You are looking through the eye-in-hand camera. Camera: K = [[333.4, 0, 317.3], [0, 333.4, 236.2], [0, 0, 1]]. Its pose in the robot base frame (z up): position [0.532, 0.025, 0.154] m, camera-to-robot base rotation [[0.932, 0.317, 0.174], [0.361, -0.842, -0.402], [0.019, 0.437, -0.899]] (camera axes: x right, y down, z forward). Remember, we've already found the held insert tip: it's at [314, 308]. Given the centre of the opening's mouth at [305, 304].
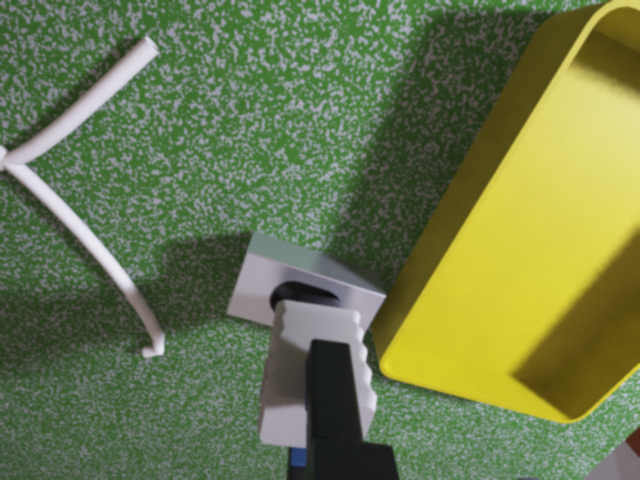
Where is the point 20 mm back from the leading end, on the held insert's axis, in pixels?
[314, 337]
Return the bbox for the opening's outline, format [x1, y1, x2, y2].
[271, 282, 338, 325]
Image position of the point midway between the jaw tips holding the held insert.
[317, 388]
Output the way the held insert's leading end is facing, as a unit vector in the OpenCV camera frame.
[-0.02, -0.44, 0.90]
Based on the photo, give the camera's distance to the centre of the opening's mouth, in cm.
16.6 cm
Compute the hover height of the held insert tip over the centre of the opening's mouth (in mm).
1 mm
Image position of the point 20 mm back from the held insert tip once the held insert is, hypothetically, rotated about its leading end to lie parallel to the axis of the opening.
[314, 337]
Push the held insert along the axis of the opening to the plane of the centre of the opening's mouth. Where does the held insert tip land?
[314, 307]
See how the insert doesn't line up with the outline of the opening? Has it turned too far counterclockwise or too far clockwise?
counterclockwise
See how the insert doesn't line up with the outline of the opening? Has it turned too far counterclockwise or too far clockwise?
counterclockwise
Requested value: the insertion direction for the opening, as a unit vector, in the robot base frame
[0.00, 0.00, -1.00]
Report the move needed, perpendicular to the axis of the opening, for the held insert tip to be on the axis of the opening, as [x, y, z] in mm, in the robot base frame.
[-4.6, 0.2, 0.0]
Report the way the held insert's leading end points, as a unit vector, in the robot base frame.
[0.00, 0.00, -1.00]
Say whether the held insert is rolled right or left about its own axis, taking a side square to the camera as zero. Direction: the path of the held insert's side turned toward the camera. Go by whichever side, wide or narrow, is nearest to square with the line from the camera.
Right
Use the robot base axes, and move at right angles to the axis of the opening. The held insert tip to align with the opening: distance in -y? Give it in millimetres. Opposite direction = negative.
0
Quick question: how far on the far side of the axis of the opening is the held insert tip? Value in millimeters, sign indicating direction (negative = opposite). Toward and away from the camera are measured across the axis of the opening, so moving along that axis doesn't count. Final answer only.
2
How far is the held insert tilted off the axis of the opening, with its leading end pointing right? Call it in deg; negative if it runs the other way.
0
